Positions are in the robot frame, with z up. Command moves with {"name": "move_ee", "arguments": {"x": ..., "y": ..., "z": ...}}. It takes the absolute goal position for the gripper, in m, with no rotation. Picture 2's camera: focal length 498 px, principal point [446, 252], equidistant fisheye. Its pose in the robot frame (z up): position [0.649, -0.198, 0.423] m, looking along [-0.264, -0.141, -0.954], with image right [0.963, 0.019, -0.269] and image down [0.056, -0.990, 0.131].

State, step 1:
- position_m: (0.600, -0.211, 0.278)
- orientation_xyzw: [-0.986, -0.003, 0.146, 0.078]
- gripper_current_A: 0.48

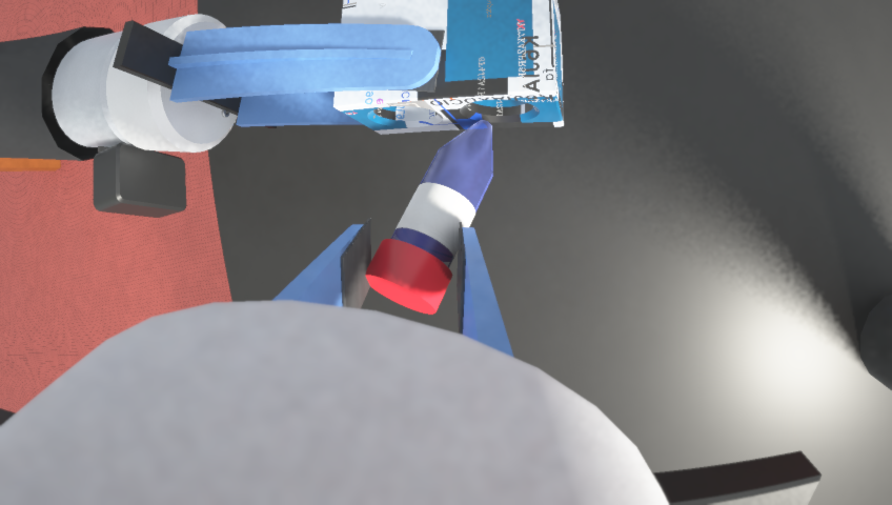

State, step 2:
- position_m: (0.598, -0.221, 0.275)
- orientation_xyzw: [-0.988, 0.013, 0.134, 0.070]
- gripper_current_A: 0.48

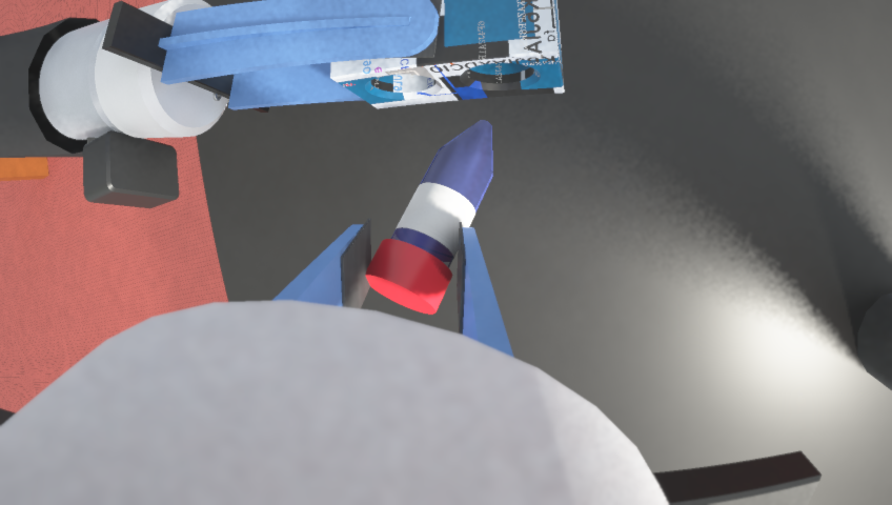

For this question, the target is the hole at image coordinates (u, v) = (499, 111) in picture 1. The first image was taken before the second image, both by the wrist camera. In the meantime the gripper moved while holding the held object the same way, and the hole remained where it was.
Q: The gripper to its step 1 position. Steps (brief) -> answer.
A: Now at (0.598, -0.221, 0.275)
Move by (0.002, 0.010, 0.003)
x: 0.598 + 0.002 = 0.600
y: -0.221 + 0.010 = -0.211
z: 0.275 + 0.003 = 0.278
=> {"name": "move_ee", "arguments": {"x": 0.600, "y": -0.211, "z": 0.278}}
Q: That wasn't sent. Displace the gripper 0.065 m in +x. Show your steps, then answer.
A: Now at (0.598, -0.221, 0.275)
Move by (0.065, 0.000, 0.000)
x: 0.598 + 0.065 = 0.663
y: -0.221 + 0.000 = -0.221
z: 0.275 + 0.000 = 0.275
=> {"name": "move_ee", "arguments": {"x": 0.663, "y": -0.221, "z": 0.275}}
